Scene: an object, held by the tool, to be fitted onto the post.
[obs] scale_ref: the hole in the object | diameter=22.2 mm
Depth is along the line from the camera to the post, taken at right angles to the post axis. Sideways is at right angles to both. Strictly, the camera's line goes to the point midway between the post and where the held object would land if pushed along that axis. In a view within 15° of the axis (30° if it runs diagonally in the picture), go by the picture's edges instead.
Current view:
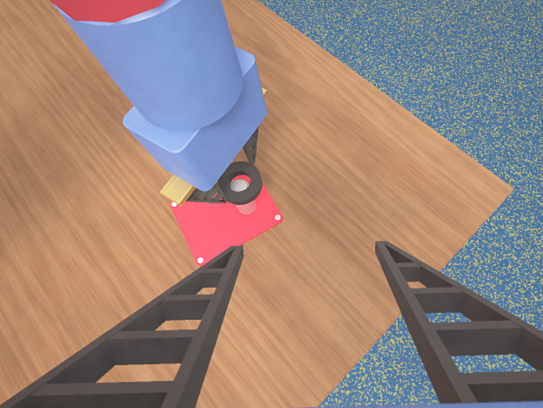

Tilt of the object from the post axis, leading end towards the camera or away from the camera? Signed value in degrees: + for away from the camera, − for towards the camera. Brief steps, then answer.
If it were straight, the object would be seen about 29° from end-on
It's seen about 27° from end-on
Its top leans 29 - 27 = 2° towards the camera, so its leading end points away from the camera
So: 2
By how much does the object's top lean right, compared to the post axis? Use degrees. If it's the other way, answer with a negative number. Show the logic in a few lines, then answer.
Leading end at (241, 185)
10 mm back along its center line: (239, 180)
If it were straight, that would be at (239, 180)
The difference has a component of 0.2 px left
At about 1.04 px/mm, that's 0.2 / 1.04 = 0.2 mm
Its top leans asin(0.2 / 10) = 1° that way, so its leading end points right
So: -1
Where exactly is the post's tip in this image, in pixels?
(238, 187)
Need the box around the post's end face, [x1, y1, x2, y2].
[229, 179, 246, 194]
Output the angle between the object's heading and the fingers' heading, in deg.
0
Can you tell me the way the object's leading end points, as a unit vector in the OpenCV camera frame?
[0.05, 0.38, 0.92]
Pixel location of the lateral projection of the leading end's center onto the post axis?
(238, 186)
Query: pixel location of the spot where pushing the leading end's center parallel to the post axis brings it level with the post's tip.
(241, 185)
